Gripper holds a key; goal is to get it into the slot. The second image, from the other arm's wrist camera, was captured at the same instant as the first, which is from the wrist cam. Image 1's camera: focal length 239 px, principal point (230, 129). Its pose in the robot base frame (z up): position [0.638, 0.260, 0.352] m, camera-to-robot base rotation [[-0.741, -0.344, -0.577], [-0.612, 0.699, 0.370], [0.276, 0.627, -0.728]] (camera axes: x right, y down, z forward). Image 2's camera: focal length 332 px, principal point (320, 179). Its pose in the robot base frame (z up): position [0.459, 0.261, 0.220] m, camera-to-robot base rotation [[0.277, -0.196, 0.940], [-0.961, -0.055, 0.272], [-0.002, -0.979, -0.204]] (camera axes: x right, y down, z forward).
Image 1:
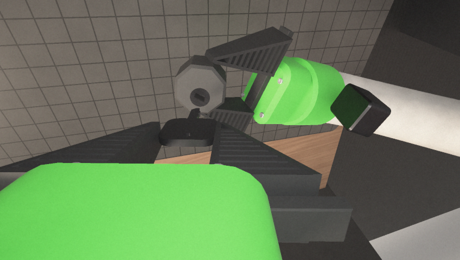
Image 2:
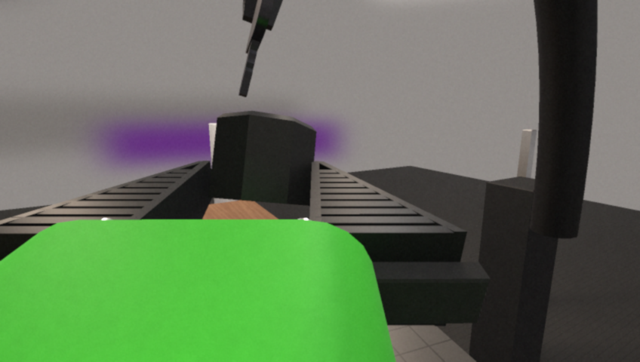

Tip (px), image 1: (197, 110)
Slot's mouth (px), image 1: (200, 97)
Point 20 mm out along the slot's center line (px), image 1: (197, 110)
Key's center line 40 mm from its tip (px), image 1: (188, 135)
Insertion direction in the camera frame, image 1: [-0.05, -0.50, 0.87]
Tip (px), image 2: (242, 95)
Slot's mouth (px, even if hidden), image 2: (254, 122)
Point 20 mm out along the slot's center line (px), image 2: (260, 68)
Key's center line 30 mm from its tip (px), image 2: (260, 20)
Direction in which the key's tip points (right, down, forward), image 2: [-0.18, 0.97, -0.16]
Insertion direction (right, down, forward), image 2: [-0.08, 0.99, -0.08]
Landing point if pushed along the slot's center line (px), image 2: (240, 120)
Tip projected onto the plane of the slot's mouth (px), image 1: (198, 104)
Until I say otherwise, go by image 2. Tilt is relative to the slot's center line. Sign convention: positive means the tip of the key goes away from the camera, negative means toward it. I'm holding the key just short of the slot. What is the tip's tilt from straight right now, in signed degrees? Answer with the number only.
-3
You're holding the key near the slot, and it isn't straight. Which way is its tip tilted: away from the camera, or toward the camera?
toward
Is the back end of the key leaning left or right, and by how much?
Right, 6°
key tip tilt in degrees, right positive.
-6
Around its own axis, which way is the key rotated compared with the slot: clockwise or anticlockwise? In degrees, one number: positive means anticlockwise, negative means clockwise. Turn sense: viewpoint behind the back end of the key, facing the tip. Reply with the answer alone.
28
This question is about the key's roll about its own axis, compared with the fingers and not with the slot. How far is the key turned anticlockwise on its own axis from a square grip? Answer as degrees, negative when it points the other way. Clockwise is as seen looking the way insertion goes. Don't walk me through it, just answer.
0
